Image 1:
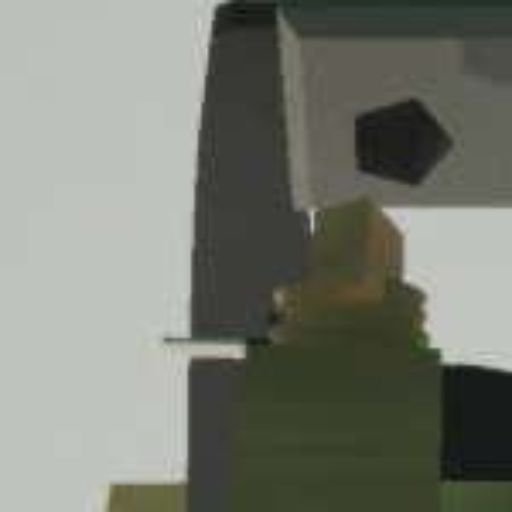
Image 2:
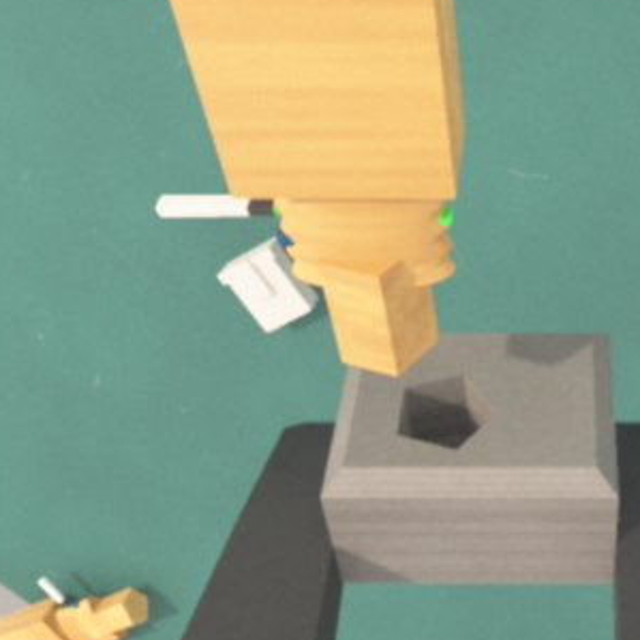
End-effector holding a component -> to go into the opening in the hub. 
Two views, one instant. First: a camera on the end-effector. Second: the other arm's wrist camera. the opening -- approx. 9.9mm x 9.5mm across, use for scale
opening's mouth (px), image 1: (400, 143)
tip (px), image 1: (356, 232)
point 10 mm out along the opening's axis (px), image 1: (398, 207)
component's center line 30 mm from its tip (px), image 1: (338, 480)
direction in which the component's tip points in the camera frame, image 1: [0.02, -0.76, 0.65]
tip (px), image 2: (388, 342)
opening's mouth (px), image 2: (444, 410)
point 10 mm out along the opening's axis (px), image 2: (435, 335)
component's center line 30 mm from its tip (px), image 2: (326, 31)
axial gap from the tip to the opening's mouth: 11.0 mm
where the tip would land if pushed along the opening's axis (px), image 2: (401, 425)
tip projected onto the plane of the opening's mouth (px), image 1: (359, 160)
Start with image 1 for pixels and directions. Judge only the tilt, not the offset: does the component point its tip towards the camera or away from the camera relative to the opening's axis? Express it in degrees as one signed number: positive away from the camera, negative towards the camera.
-3
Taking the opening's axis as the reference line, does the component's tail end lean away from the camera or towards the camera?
away
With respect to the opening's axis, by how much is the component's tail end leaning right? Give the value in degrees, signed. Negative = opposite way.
-1
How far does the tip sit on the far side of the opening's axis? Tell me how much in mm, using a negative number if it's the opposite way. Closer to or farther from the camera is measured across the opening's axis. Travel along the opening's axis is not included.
2.1
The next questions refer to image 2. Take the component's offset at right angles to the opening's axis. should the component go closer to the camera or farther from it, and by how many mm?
farther from the camera, 1.1 mm
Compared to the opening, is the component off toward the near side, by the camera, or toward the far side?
Toward the near side, 1.1 mm.
